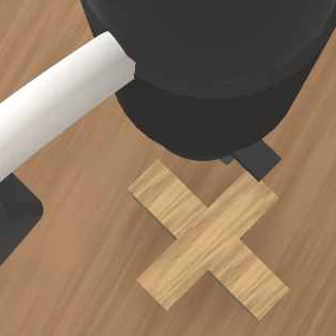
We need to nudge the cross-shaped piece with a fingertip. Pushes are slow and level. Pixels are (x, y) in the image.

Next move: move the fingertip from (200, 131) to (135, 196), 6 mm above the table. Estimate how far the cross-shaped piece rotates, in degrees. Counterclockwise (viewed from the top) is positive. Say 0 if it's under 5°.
29
